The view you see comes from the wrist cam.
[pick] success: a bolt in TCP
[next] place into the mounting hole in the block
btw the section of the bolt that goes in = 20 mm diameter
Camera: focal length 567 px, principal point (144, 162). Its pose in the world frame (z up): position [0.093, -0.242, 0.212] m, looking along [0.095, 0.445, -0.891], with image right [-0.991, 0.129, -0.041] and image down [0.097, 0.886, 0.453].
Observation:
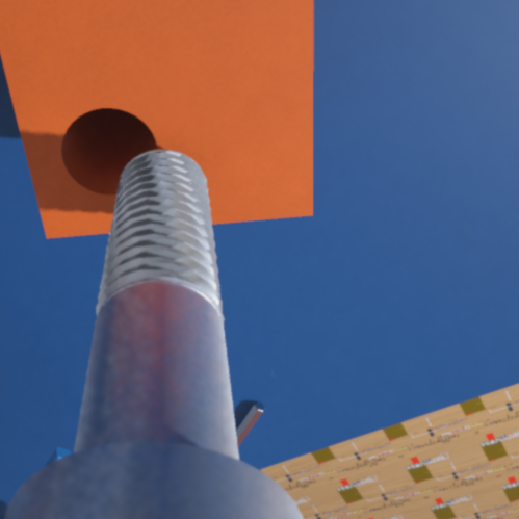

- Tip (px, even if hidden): (162, 186)
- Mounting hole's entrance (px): (109, 153)
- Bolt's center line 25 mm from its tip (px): (160, 254)
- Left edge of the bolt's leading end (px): (121, 182)
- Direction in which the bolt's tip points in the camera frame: [0.04, -0.45, 0.89]
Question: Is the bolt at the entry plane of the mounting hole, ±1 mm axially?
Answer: No
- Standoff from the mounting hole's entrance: 2.8 mm
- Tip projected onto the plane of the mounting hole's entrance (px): (162, 180)
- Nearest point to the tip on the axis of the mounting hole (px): (108, 159)
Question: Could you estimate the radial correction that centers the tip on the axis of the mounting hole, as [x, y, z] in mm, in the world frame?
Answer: [10.9, -8.1, 0.0]
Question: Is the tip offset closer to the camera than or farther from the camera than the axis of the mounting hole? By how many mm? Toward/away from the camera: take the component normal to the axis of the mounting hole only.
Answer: 5.3 mm farther
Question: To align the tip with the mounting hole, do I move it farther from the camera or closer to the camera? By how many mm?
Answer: 5.3 mm closer
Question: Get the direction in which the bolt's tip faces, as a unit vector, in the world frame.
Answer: [0.00, 0.00, -1.00]
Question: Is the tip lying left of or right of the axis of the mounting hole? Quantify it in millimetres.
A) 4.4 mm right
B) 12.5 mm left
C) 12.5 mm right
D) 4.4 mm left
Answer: C
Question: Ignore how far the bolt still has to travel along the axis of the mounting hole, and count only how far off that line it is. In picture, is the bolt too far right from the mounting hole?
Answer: Yes
